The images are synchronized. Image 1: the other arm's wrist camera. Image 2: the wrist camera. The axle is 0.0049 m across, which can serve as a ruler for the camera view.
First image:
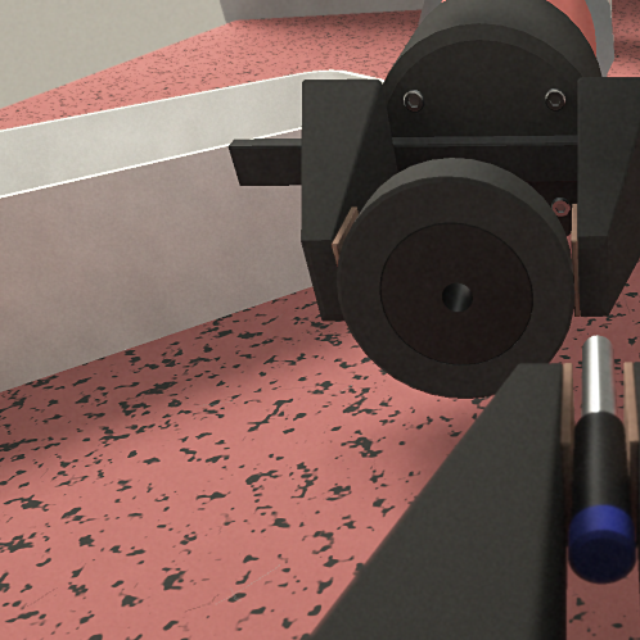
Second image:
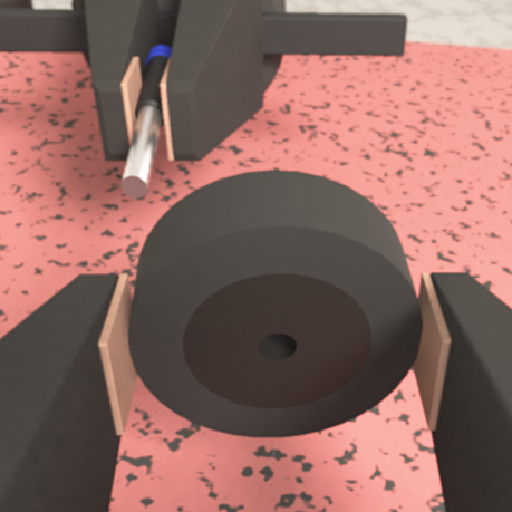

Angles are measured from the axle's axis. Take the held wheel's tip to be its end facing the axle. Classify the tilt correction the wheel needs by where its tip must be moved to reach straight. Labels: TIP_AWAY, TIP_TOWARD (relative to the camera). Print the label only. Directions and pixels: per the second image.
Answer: TIP_TOWARD

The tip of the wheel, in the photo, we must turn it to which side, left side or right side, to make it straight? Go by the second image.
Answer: right

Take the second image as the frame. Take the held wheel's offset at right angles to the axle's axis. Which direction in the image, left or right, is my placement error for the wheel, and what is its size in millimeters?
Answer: Right, 25.2 mm

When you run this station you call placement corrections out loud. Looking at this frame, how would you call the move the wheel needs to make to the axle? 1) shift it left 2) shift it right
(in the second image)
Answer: 1

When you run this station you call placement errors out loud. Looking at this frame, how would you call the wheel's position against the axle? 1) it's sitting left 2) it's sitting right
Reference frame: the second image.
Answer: 2
